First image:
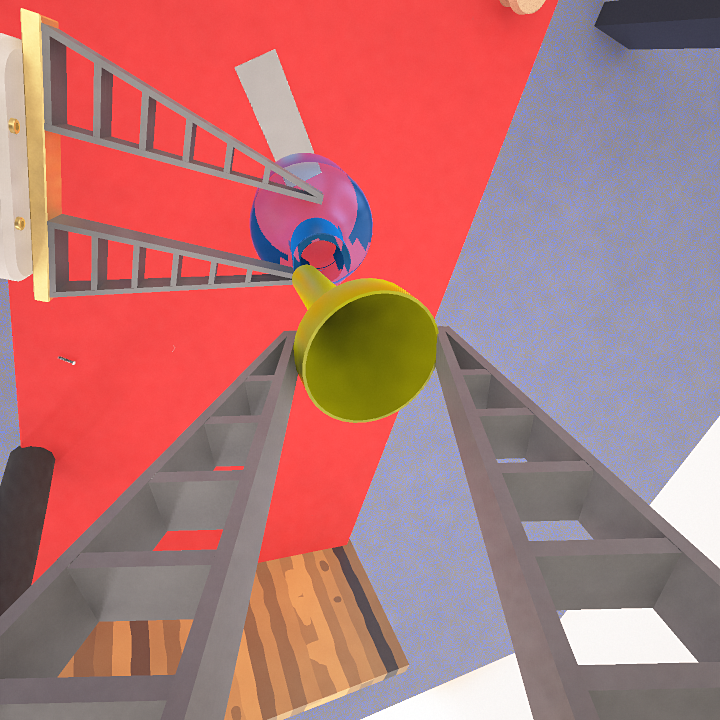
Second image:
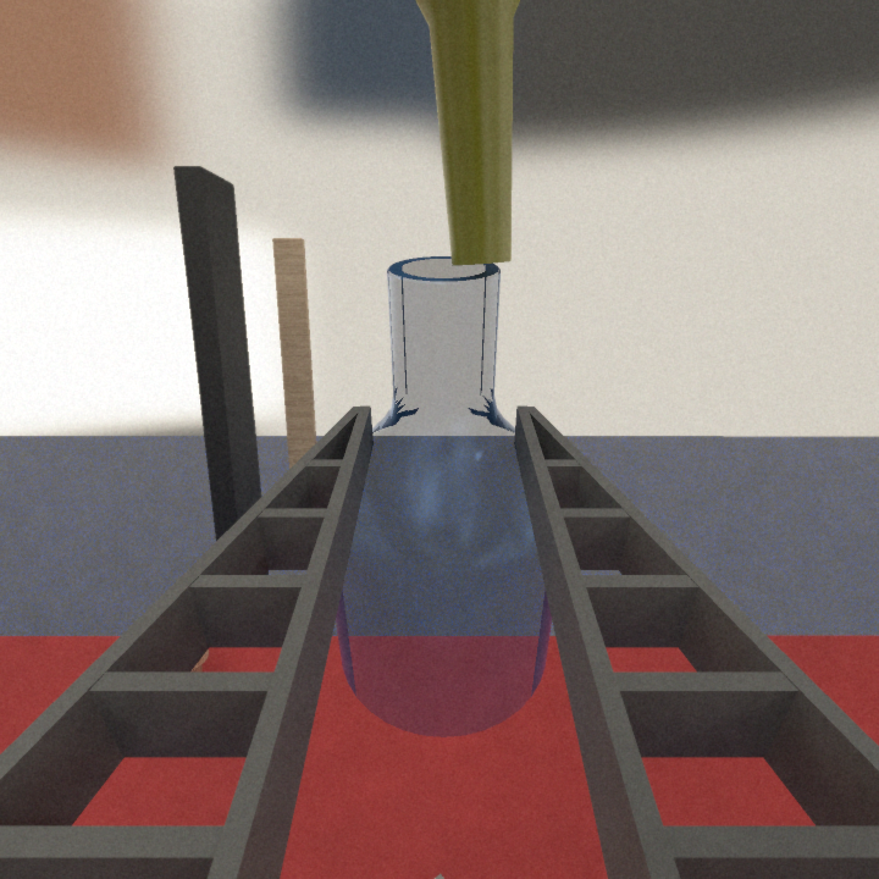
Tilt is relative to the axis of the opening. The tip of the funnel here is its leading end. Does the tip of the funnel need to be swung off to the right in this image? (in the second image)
No.

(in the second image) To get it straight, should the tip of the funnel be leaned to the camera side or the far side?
Lean it 11° to the far side.

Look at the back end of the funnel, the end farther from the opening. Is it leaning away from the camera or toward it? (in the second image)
Away

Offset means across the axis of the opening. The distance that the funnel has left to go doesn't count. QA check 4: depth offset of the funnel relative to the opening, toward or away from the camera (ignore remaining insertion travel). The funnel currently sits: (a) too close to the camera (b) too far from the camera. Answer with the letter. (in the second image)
a

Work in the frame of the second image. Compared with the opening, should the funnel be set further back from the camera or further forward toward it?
Further back

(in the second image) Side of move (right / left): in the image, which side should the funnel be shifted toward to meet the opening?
Left

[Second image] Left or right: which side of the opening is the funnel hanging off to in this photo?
right

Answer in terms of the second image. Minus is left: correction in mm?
-7 mm
